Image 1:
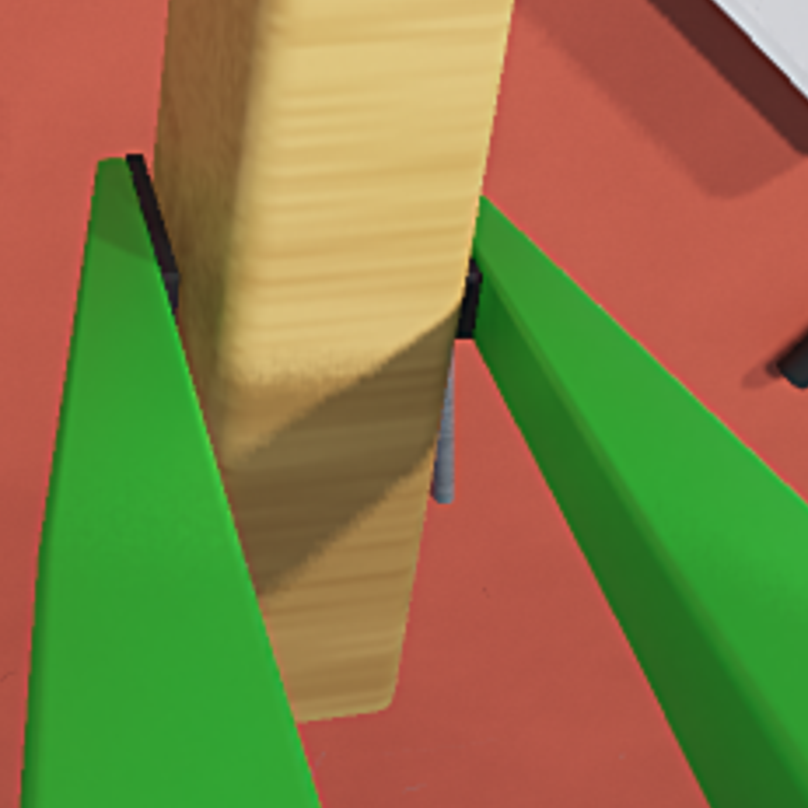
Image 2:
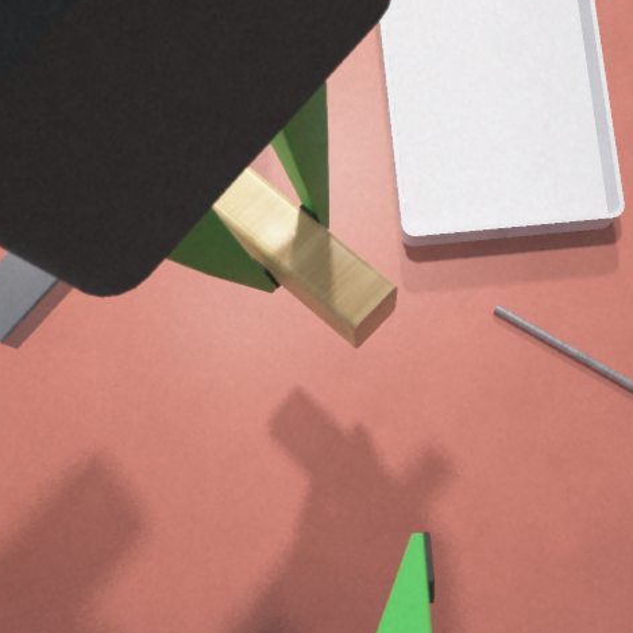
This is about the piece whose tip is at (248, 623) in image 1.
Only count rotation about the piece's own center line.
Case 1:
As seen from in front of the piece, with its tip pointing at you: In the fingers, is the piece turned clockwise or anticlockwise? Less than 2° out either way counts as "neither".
clockwise
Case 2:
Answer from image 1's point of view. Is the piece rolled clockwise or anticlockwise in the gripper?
anticlockwise
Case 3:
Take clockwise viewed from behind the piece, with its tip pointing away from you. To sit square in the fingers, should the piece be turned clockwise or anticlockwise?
clockwise
